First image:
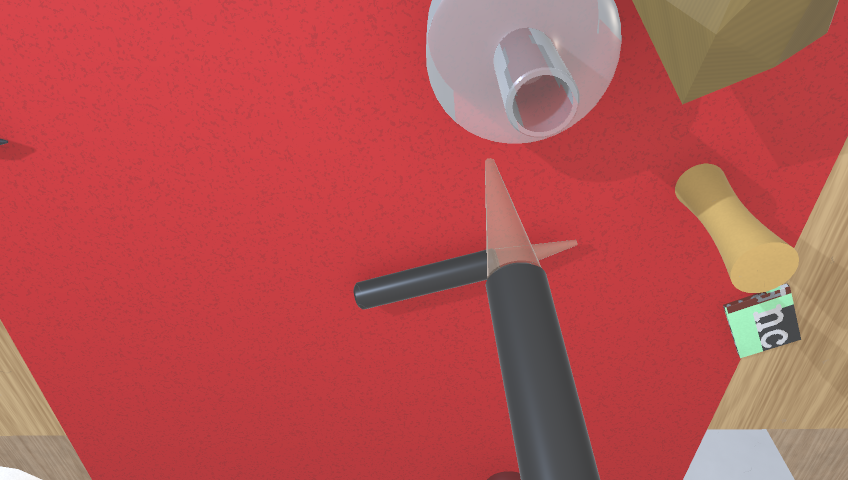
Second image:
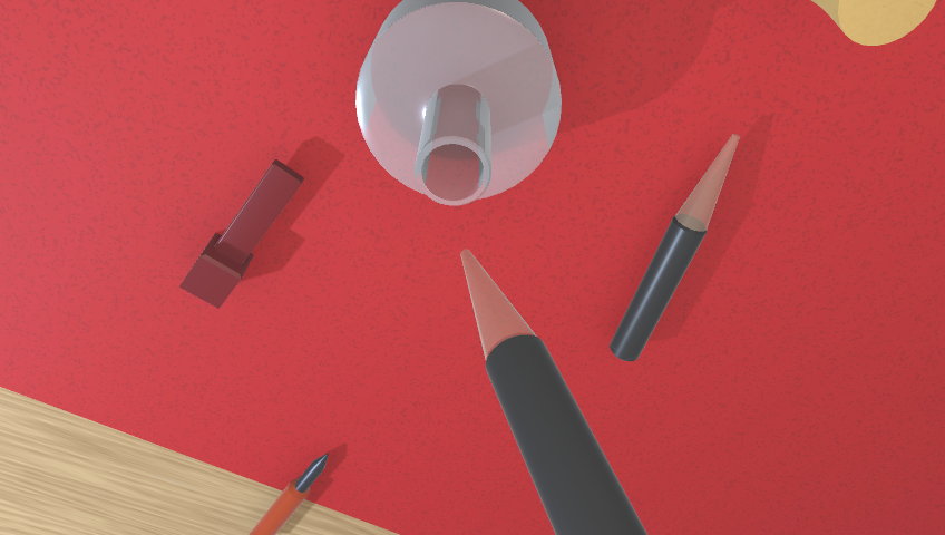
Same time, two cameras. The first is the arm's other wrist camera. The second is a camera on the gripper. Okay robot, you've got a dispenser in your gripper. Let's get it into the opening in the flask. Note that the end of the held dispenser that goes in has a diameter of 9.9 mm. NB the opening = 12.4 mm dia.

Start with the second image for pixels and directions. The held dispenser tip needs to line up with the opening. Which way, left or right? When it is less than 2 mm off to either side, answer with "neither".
left
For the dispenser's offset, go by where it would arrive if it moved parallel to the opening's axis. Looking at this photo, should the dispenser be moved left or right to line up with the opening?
It should be moved left.
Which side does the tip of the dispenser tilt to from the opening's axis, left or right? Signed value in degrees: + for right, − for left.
-18
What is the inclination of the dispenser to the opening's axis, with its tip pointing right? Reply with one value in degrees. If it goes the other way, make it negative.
-18
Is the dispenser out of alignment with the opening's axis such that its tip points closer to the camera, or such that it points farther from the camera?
closer
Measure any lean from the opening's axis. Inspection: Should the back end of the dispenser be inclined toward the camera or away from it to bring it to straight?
The back end should be inclined 3° toward the camera.
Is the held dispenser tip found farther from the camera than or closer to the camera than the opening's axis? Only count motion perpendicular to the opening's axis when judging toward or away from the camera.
farther
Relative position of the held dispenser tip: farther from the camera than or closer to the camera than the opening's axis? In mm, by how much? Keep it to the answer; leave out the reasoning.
14 mm farther
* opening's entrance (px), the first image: x=542, y=104
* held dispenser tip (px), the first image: x=489, y=161
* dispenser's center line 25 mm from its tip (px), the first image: x=511, y=259
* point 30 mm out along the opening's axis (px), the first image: x=571, y=173
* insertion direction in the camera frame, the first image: [0.02, -0.58, 0.82]
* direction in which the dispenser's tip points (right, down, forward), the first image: [-0.09, -0.79, 0.60]
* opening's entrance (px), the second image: x=452, y=173
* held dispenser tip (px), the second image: x=465, y=252
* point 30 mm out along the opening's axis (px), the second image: x=445, y=258
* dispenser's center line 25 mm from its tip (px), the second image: x=506, y=338
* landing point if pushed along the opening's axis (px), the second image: x=466, y=235
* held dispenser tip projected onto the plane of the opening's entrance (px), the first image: x=487, y=147
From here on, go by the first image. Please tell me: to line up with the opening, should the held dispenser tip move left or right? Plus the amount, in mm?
14 mm right
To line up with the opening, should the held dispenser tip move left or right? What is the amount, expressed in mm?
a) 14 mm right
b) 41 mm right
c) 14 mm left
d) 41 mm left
a
